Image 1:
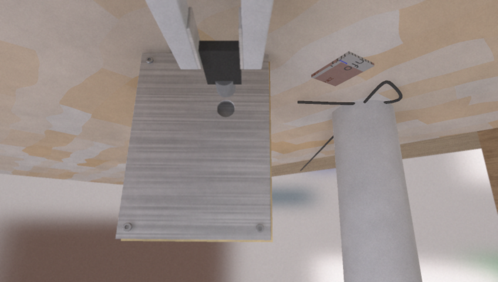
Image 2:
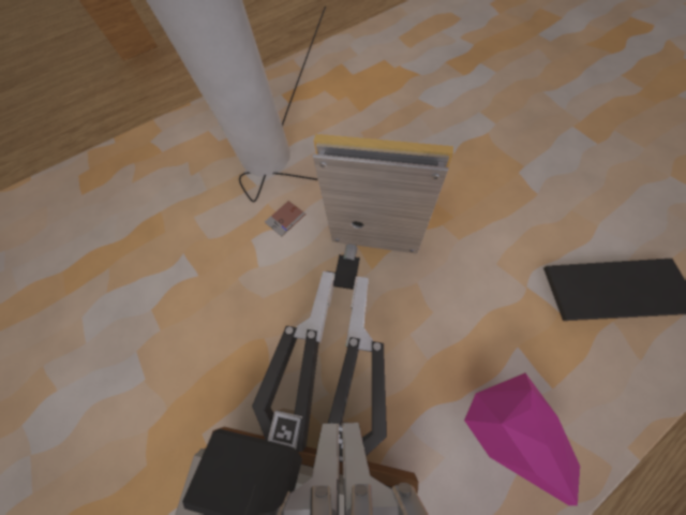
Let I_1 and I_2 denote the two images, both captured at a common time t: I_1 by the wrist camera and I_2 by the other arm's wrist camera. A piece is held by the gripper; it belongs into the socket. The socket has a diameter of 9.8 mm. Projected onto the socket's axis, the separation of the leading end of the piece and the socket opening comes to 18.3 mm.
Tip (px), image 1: [226, 89]
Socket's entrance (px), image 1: [225, 108]
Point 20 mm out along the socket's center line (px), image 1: [222, 91]
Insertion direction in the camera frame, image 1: [-0.01, 0.28, 0.96]
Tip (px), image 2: [351, 246]
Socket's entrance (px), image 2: [357, 224]
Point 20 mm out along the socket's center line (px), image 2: [352, 247]
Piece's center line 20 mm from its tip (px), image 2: [346, 271]
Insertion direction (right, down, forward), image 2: [0.19, -0.89, 0.41]
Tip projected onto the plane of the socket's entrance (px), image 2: [355, 226]
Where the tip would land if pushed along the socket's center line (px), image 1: [228, 104]
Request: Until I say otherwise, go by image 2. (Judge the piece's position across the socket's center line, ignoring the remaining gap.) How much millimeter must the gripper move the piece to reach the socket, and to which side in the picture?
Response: 1.2 mm to the right
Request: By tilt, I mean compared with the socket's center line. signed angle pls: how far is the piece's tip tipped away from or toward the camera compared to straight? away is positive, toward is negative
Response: -2.7°
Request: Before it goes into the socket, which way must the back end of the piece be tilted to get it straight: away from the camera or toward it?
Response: The back end must be tilted 2.7° toward the camera.
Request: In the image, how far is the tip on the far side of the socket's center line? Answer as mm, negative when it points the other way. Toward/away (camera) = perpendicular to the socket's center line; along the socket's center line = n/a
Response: 2.4
